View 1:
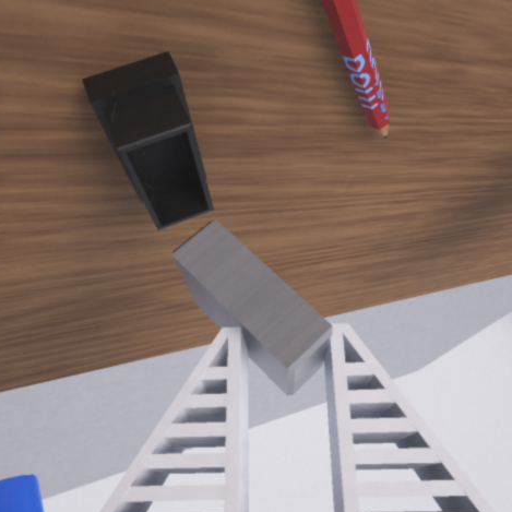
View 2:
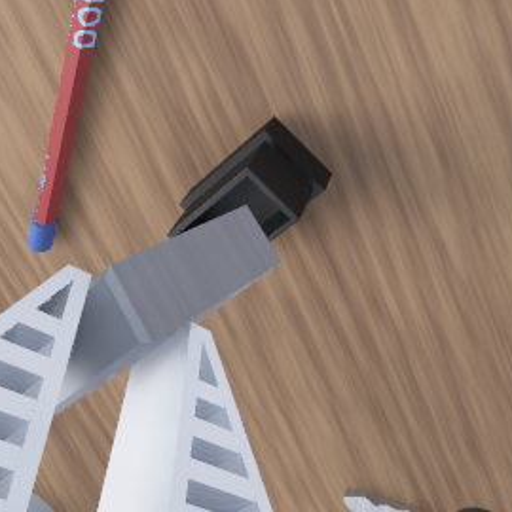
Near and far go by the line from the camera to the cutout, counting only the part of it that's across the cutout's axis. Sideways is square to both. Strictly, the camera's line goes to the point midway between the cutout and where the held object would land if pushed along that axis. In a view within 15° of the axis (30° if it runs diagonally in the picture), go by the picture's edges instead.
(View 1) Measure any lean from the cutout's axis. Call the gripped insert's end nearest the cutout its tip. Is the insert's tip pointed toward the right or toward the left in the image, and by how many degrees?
Toward the left, 22°
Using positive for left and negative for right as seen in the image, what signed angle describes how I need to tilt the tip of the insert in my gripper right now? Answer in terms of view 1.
-22°
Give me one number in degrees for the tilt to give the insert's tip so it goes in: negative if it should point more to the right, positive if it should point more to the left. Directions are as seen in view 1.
-22°
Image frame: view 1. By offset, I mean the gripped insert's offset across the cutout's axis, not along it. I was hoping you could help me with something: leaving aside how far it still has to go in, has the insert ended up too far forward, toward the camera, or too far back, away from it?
back
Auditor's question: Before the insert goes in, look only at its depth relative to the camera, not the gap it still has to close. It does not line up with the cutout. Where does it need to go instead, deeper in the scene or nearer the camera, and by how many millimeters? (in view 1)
Nearer the camera, 8 mm
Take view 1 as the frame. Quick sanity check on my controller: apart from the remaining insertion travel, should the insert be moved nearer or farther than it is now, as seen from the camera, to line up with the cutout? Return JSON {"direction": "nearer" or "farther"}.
{"direction": "nearer"}
